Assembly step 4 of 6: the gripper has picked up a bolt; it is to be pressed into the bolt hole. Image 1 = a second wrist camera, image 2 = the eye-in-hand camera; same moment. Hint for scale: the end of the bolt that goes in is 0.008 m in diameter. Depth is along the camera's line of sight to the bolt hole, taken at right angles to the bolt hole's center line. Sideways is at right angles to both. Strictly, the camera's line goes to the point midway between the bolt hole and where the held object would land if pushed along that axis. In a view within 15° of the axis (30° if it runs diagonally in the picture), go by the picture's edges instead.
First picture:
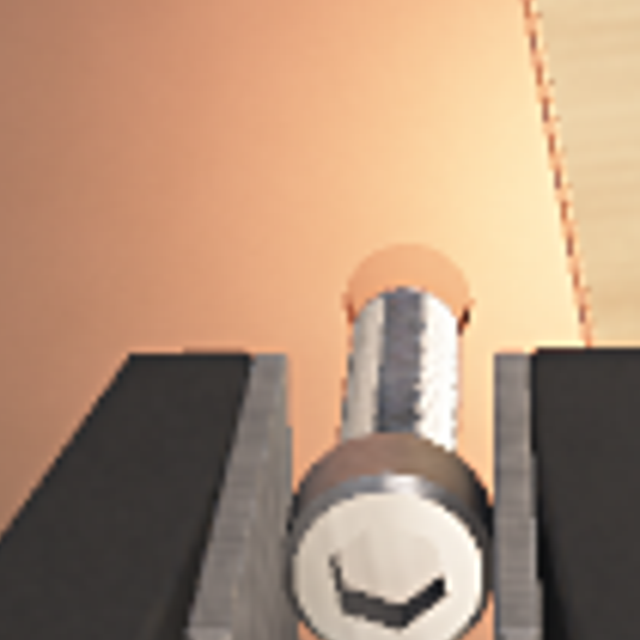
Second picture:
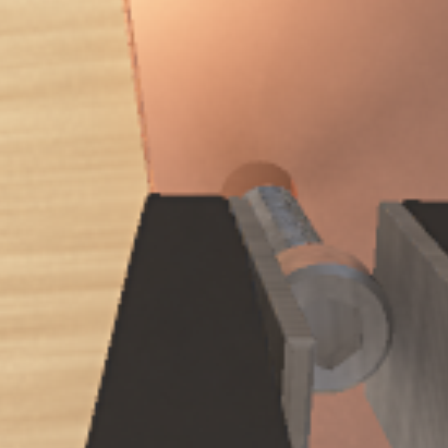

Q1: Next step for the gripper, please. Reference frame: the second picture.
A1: It's lined up and straight, so push it straight in.

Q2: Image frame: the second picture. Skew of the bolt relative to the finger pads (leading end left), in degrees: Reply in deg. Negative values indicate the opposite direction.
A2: 0
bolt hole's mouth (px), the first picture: (408, 303)
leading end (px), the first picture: (405, 336)
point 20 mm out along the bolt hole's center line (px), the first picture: (399, 410)
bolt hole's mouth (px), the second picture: (258, 198)
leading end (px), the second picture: (266, 216)
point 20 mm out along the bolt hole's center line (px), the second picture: (284, 247)
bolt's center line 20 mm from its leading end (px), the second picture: (294, 270)
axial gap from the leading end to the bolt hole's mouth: 7.2 mm
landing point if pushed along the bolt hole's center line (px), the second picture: (258, 200)
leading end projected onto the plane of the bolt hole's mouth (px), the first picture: (408, 300)
